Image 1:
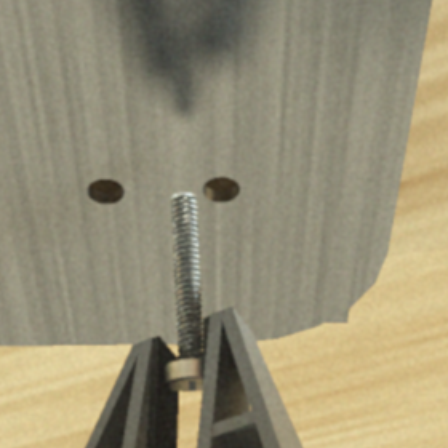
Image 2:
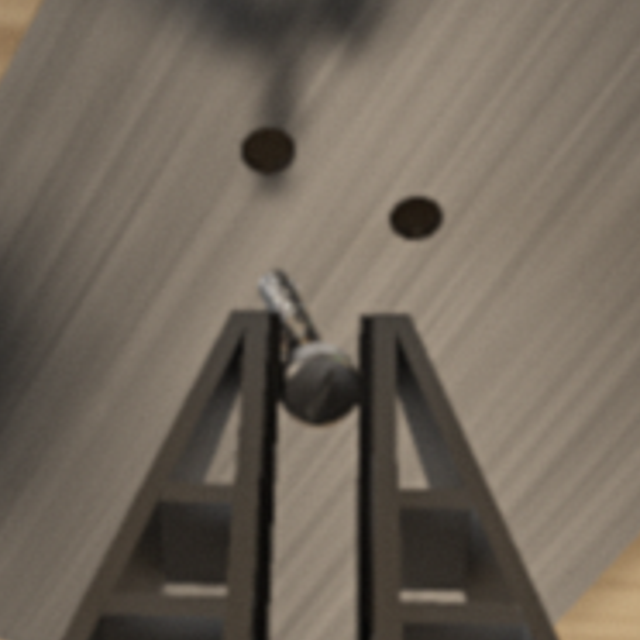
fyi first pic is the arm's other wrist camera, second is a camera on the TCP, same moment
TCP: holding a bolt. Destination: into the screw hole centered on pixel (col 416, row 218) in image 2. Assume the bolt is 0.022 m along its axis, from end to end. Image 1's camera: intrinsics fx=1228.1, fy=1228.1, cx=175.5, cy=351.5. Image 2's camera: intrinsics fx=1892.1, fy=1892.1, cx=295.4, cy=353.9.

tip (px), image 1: [183, 197]
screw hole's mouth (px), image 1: [105, 191]
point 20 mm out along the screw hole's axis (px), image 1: [98, 326]
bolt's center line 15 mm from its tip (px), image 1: [189, 324]
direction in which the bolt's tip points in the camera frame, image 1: [-0.04, -0.96, 0.29]
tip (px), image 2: [276, 285]
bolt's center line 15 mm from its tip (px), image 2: [306, 355]
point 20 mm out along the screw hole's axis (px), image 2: [438, 373]
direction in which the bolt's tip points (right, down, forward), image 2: [-0.15, -0.37, 0.92]
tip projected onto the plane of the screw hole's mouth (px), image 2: [274, 233]
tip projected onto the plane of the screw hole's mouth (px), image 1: [183, 150]
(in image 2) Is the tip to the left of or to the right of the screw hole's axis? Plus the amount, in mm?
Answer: 12 mm left
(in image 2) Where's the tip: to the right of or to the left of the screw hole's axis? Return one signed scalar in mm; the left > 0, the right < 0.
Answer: 12
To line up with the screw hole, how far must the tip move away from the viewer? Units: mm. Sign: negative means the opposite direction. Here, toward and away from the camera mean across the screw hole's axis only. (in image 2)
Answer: 0
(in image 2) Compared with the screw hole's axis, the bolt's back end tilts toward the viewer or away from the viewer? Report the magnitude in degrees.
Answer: 16 degrees toward
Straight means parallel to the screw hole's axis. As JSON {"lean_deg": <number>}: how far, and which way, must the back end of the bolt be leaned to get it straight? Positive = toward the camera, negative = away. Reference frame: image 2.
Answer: {"lean_deg": -16}
